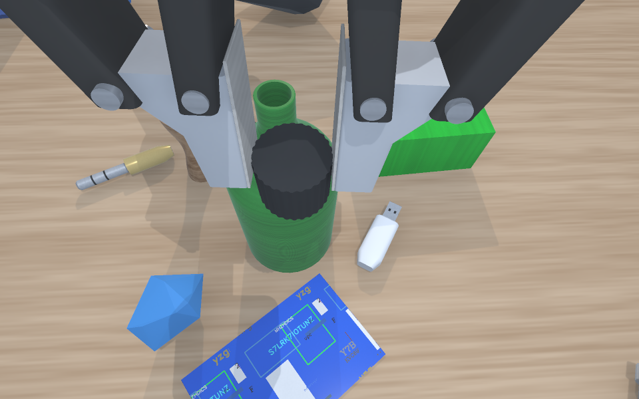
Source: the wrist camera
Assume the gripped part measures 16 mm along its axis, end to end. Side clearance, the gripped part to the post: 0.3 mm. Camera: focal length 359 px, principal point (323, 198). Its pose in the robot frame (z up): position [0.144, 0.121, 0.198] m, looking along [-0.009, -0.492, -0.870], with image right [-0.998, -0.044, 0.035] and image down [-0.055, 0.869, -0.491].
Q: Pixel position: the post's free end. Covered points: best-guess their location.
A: (274, 93)
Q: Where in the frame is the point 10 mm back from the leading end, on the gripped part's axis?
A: (293, 169)
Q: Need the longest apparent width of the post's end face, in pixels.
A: 42
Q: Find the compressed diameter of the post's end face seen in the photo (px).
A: 30
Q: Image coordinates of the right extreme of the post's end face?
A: (295, 92)
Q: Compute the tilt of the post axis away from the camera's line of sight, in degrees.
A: 46
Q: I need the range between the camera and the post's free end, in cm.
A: 12.5 cm
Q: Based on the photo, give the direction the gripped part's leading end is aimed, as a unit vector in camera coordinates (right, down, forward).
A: [-0.03, 0.43, 0.90]
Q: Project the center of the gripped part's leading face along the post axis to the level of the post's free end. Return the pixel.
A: (294, 191)
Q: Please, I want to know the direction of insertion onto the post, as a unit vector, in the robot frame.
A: [0.00, 0.00, -1.00]
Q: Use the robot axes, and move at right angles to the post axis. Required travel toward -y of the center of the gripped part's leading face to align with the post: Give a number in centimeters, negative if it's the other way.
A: 3.7
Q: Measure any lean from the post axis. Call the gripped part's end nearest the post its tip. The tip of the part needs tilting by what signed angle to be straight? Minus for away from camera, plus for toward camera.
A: +4°
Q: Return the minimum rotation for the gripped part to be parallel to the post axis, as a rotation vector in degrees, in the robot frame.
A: [4, 0, 0]
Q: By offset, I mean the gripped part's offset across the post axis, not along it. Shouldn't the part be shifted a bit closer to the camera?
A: No
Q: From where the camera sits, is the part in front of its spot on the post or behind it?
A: in front
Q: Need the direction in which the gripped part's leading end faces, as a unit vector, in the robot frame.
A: [0.00, -0.07, -1.00]
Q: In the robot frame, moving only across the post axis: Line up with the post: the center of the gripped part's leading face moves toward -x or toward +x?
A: +x
